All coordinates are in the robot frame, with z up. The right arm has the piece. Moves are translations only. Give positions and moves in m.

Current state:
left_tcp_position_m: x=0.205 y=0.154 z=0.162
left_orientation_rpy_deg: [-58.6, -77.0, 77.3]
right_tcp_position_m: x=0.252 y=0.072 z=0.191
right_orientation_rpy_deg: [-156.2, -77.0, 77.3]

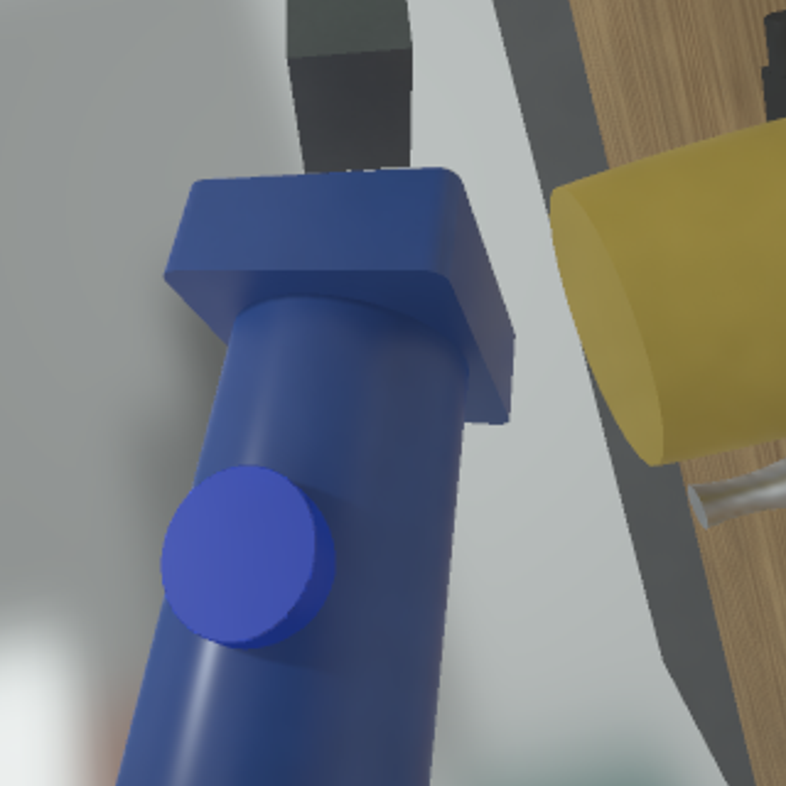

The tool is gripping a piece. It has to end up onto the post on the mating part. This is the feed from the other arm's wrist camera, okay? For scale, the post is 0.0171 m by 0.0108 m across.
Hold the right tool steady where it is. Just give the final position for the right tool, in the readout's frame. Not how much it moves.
x=0.252 y=0.072 z=0.191
